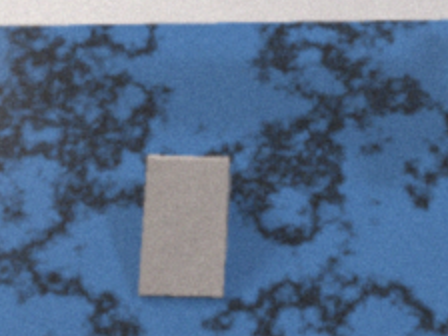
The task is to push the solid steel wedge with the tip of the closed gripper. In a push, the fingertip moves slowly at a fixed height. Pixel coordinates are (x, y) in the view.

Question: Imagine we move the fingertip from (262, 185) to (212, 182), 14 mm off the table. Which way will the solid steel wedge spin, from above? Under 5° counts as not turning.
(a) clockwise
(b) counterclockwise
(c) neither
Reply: b
